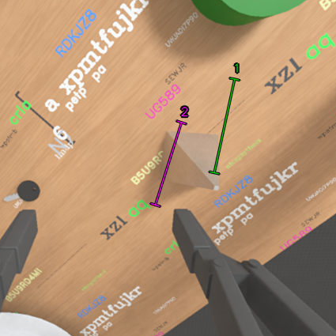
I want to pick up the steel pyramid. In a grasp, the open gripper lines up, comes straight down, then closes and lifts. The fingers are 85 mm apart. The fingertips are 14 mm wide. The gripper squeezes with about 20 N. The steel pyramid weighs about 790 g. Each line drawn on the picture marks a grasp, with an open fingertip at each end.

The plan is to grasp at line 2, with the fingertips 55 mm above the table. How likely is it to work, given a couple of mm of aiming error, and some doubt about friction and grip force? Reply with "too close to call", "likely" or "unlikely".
unlikely
